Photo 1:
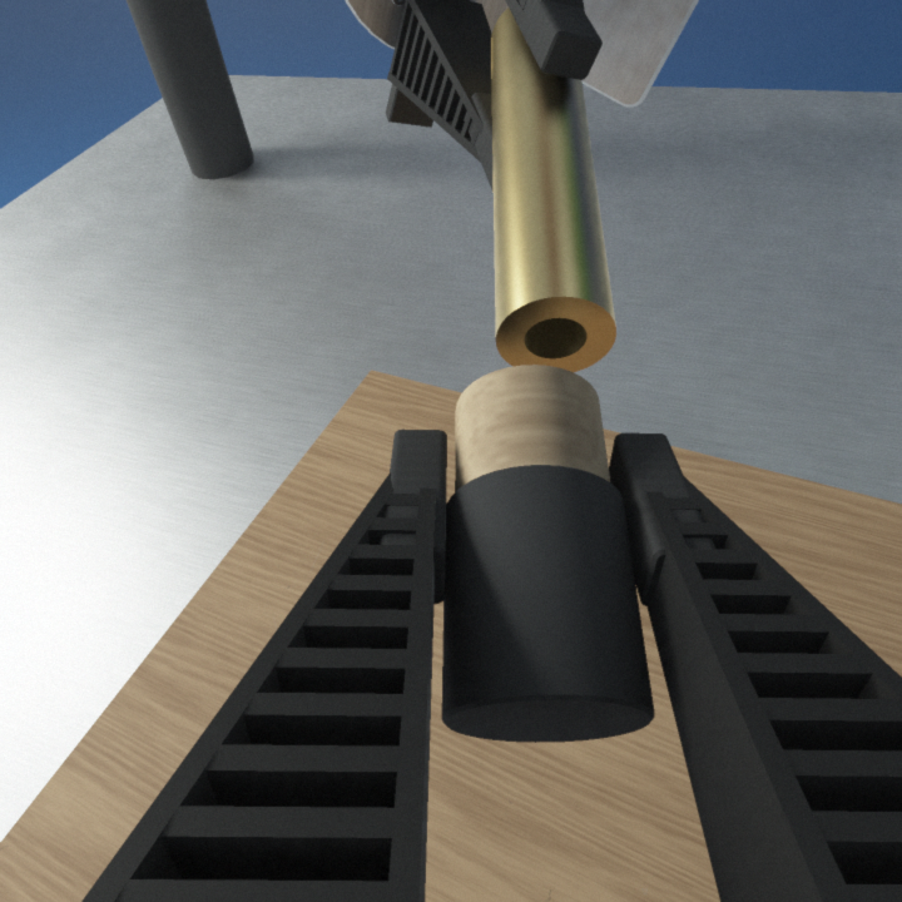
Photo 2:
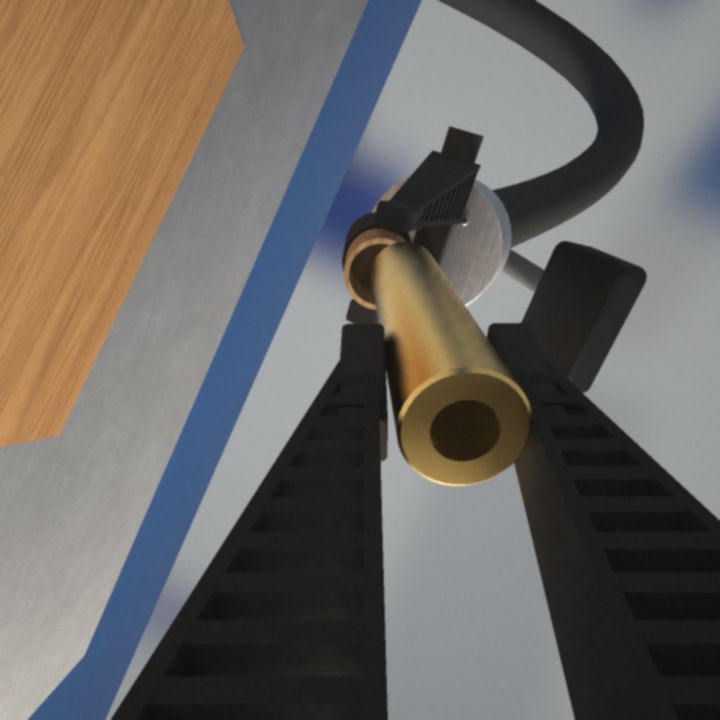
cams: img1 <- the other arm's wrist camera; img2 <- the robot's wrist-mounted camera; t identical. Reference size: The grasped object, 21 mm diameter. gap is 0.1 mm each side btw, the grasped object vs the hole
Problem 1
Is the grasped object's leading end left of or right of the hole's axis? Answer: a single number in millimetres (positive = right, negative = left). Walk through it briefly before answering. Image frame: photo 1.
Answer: Tip at (555, 339), hole at (527, 411)
Gap along the axis ≈ 11.3 mm
Pushed straight in, it lands at (560, 389)
Its miss has a component of 35.1 px right
Scale that way ≈ 5.94 px/mm
Offset = 35.1 / 5.94 = 5.9 mm
Final answer: +5.9

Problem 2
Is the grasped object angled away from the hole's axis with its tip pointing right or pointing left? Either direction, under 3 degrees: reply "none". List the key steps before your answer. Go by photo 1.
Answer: Tip at (555, 339)
50 mm back along its center line: (541, 158)
If it were straight, that would be at (538, 166)
The difference has a component of 3.9 px right
At about 4.71 px/mm, that's 3.9 / 4.71 = 0.8 mm
Its rear end leans asin(0.8 / 50) = 1° that way, so its tip points left
Final answer: none

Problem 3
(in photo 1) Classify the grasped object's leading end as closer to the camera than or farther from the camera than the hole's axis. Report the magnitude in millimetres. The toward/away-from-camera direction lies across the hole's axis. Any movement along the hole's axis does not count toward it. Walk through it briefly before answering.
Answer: Photo 1: tip at (555, 339), hole at (527, 411)
Photo 2: tip at (403, 274), hole at (380, 275)
Let g be the gap along the axis, d the offset away from photo 1's camera, and s the offset to the right in photo 1
s ≈ 5.9 mm
In photo 1 it looks 12.3 mm out along the axis: 0.81 g - 0.59 d + 0.02 s = 12.3
In photo 2 it looks 7.5 mm across the axis (right is positive): -0.86 d + 0.51 s = 7.5
Solving: g = 11.2 mm, d = -5.2 mm
Final answer: 5.2 mm closer

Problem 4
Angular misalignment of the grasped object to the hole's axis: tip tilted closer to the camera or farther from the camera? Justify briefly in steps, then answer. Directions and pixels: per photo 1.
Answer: Tip at (555, 339)
50 mm back along its center line: (541, 158)
If it were straight, that would be at (538, 166)
The difference has a component of 6.8 px closer to the camera
At about 4.16 px/mm, that's 6.8 / 4.16 = 1.6 mm
Its rear end leans asin(1.6 / 50) = 2° that way, so its tip points farther from the camera
Final answer: Farther

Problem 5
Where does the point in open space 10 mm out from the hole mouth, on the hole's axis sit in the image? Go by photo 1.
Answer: (524, 366)

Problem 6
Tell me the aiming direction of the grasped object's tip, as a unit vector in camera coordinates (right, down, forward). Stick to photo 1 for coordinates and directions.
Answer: [-0.02, 0.85, -0.52]

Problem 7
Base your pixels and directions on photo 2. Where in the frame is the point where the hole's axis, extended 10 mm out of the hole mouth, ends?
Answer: (380, 282)

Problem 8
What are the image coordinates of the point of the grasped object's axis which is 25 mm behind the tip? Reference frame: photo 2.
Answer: (412, 297)

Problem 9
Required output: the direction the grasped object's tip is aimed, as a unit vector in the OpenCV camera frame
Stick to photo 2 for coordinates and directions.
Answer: [-0.03, -0.39, 0.92]

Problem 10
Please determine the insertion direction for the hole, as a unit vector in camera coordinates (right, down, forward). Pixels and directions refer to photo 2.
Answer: [0.01, -0.39, 0.92]

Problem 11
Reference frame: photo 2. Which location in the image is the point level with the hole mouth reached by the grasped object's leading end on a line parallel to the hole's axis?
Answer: (401, 266)

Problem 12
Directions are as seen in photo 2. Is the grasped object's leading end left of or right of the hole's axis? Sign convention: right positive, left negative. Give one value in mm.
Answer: +7.3

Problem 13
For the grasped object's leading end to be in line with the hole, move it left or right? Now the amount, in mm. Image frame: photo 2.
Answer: 7.3 mm left
